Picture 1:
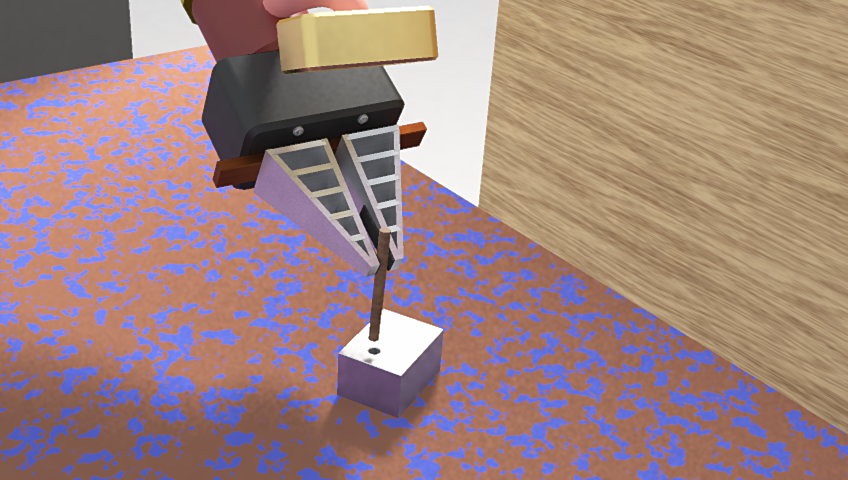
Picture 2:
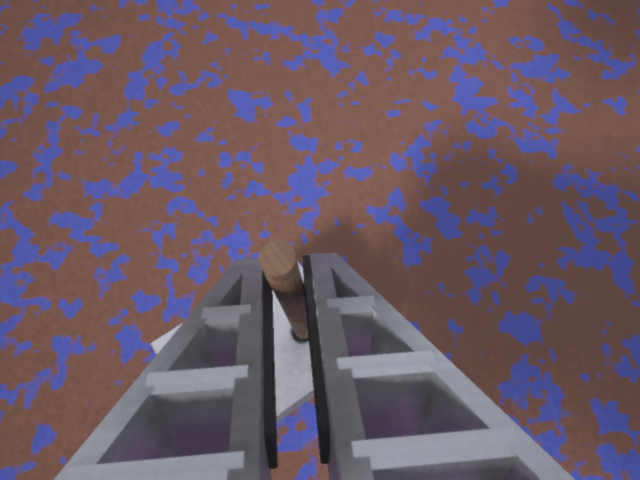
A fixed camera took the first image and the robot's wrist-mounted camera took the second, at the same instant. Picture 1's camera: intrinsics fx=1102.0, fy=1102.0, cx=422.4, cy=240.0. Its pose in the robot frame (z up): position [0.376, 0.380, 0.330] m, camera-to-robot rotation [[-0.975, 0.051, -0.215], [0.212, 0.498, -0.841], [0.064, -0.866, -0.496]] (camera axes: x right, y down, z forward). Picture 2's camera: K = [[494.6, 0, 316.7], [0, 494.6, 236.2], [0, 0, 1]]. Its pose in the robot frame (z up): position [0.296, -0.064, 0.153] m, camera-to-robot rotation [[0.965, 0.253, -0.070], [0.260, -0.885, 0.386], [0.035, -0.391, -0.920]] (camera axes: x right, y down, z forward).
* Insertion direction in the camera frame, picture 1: [-0.06, 0.87, 0.50]
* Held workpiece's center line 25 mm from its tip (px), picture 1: [378, 292]
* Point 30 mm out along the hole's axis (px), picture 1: [377, 297]
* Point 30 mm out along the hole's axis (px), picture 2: [303, 299]
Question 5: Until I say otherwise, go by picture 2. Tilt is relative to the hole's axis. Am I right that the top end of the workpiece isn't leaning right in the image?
Yes
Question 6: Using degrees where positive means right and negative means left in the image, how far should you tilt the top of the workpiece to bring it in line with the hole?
4°
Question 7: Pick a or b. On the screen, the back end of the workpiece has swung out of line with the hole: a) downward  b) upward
a
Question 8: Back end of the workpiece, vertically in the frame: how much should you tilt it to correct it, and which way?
3°, up
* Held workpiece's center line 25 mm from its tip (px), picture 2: [295, 306]
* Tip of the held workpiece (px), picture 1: [373, 339]
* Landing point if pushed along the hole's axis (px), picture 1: [372, 350]
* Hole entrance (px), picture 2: [302, 331]
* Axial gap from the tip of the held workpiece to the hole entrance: 6.5 mm
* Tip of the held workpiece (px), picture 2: [304, 327]
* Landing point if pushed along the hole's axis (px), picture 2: [303, 333]
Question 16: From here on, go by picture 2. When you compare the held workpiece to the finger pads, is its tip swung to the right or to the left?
Right
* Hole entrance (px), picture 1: [374, 350]
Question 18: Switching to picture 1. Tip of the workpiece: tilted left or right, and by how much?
Left by 3°
